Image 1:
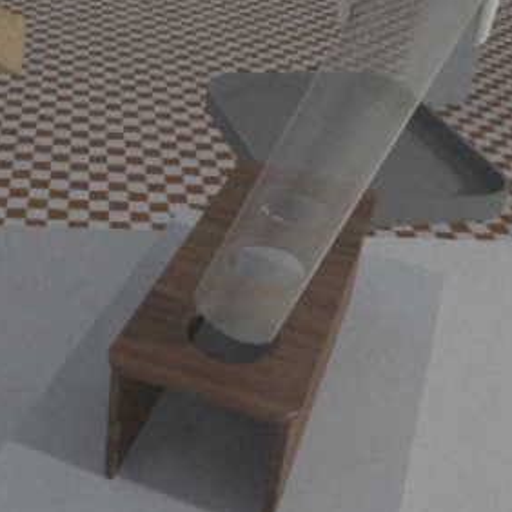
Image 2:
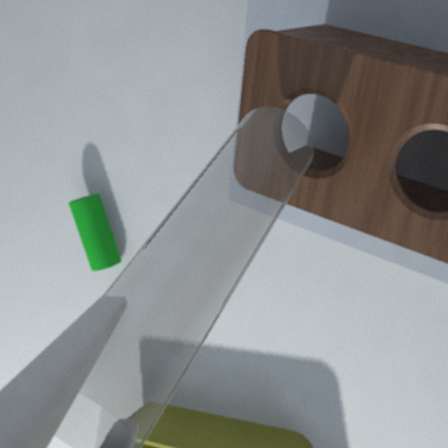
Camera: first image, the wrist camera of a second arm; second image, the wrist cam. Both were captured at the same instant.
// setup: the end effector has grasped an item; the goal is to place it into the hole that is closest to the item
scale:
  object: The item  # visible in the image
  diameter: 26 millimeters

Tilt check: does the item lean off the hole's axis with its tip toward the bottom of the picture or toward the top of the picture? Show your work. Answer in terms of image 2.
Tip at (277, 140)
50 mm back along its center line: (209, 239)
If it were straight, that would be at (177, 180)
The difference has a component of 66.7 px toward the bottom of the picture
At about 3.76 px/mm, that's 66.7 / 3.76 = 17.7 mm
Its rear end leans asin(17.7 / 50) = 21° that way, so its tip points toward the top of the picture
Final answer: Up

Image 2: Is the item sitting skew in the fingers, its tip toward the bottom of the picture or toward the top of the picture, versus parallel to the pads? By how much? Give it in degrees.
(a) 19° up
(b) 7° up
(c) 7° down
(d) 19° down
a

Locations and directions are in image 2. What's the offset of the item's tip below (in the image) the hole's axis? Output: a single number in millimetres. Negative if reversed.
-2.5

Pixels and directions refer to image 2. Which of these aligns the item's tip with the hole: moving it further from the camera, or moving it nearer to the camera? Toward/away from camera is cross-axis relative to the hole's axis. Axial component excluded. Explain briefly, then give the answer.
Image 2: tip at (277, 140), hole at (312, 134)
Image 1: tip at (232, 316), hole at (229, 331)
Let g be the gap along the axis, d the offset away from image 2's camera, and s the offset downward in image 2
s ≈ -2.5 mm
In image 2 it looks 11.1 mm out along the axis: 0.52 g + 0.85 d + 0.01 s = 11.1
In image 1 it looks 4.2 mm out along the axis: 0.8 g - 0.55 d + 0.24 s = 4.2
Solving: g = 10.6 mm, d = 6.6 mm
Final answer: Nearer
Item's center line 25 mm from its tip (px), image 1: (273, 247)
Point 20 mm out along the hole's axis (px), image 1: (237, 276)
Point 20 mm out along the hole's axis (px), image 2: (280, 147)
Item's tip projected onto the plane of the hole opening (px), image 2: (293, 133)
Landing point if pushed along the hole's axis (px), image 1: (228, 345)
